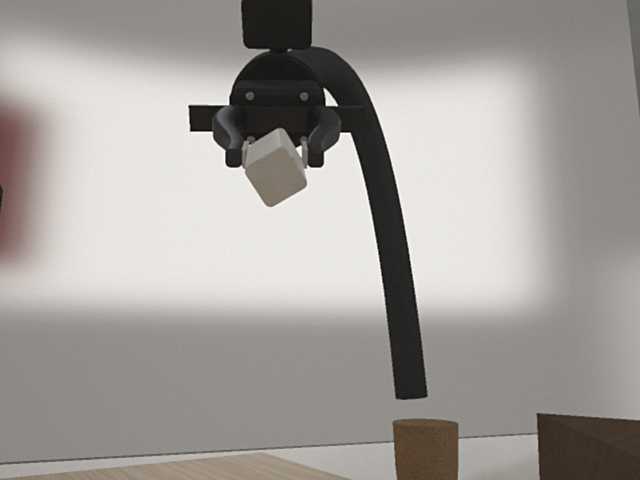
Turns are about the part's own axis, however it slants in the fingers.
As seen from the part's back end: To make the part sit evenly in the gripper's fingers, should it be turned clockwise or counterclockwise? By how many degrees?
Counterclockwise, 31 degrees
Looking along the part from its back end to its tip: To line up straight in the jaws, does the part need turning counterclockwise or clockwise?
Counterclockwise
